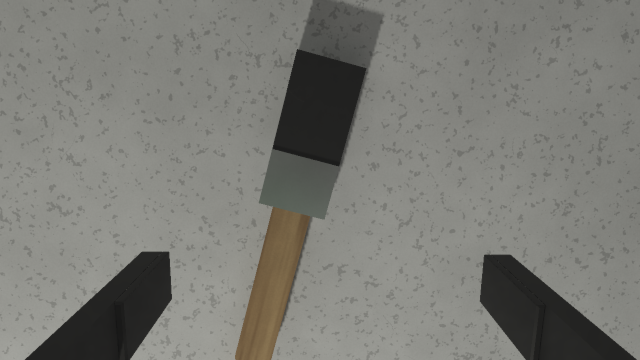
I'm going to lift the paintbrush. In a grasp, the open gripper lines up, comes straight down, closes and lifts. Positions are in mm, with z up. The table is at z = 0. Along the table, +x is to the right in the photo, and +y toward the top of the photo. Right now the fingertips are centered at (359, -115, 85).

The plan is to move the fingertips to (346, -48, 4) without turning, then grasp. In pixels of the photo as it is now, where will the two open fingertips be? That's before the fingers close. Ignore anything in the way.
(190, 62) and (398, 65)

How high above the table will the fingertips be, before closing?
4 mm

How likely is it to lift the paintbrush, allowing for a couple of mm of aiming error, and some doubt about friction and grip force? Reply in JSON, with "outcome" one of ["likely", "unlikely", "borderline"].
{"outcome": "likely"}

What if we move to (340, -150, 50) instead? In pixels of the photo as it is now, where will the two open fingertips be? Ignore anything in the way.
(156, 320) and (393, 322)

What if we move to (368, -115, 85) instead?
(201, 275) and (510, 277)

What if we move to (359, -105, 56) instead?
(194, 215) and (453, 217)

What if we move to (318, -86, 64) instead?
(61, 168) and (342, 171)

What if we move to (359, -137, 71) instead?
(188, 319) and (461, 321)

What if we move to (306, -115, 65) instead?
(35, 251) and (307, 254)

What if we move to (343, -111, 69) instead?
(136, 244) and (416, 246)
